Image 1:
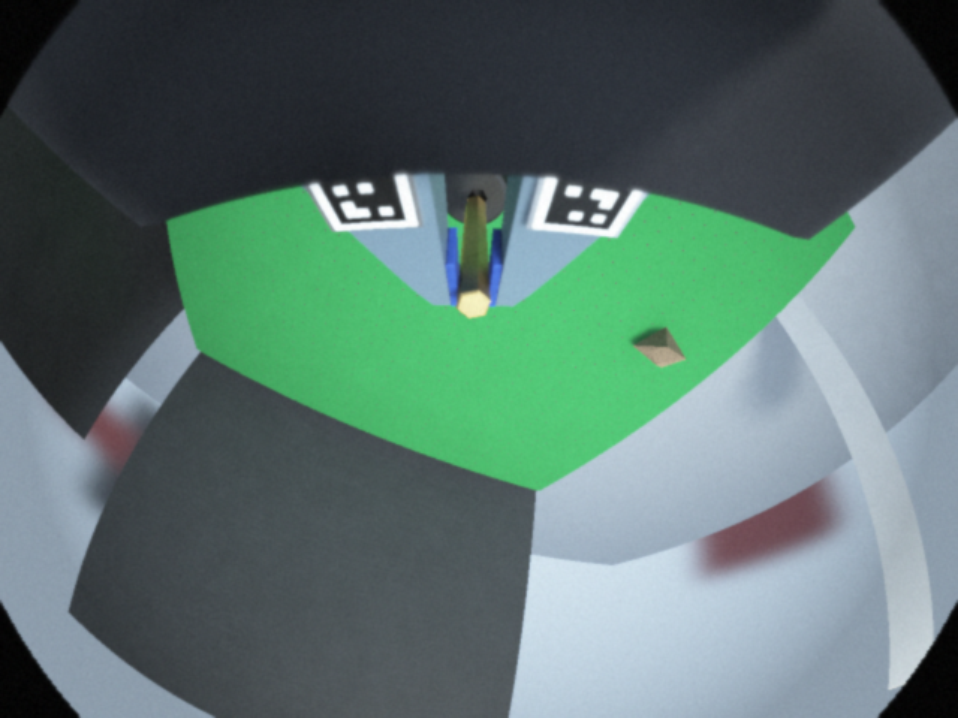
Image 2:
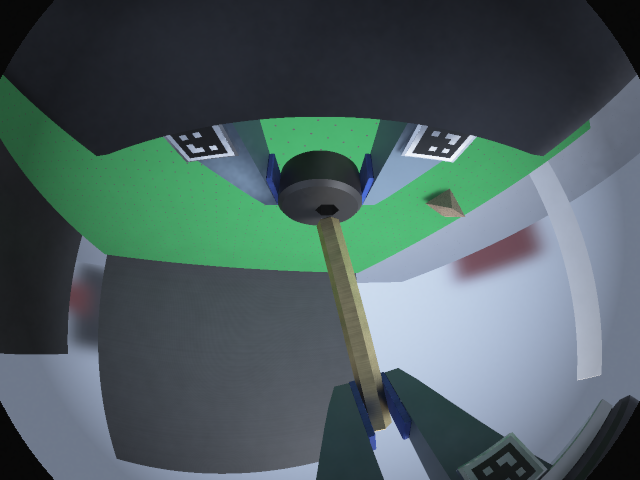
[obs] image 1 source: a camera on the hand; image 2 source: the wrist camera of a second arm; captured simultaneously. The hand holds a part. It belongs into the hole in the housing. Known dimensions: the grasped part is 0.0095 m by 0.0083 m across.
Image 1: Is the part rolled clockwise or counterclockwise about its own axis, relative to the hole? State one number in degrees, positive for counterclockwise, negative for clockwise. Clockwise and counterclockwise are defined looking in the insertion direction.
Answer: 14

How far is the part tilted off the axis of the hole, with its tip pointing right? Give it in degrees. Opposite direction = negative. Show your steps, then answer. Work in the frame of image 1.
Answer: Tip at (475, 204)
50 mm back along its center line: (474, 249)
If it were straight, that would be at (442, 248)
The difference has a component of 30.9 px right
At about 2.78 px/mm, that's 30.9 / 2.78 = 11.1 mm
Its back end leans asin(11.1 / 50) = 13° that way, so its tip points left
Answer: -13

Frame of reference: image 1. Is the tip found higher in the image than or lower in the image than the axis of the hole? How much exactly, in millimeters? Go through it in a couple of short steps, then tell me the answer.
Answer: Tip at (475, 204), hole at (477, 197)
Gap along the axis ≈ 4.2 mm
Pushed straight in, it lands at (477, 201)
Its miss has a component of 4.0 px down in the image
Scale that way ≈ 1.9 px/mm
Offset = 4.0 / 1.9 = 2.1 mm
Answer: lower, 2.1 mm

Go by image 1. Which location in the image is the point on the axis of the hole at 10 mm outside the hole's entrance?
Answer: (472, 203)

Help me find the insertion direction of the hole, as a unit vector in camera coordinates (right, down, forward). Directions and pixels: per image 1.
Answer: [0.22, -0.69, 0.69]

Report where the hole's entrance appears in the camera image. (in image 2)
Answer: (327, 210)

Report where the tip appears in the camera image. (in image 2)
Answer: (327, 221)

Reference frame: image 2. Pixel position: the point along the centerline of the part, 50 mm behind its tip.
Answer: (359, 345)

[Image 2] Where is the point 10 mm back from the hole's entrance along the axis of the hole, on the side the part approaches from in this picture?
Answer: (327, 232)

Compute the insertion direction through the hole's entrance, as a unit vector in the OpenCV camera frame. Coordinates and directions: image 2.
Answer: [0.00, -0.92, 0.38]

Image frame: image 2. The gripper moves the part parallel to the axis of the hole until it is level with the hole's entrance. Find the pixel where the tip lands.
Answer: (327, 212)
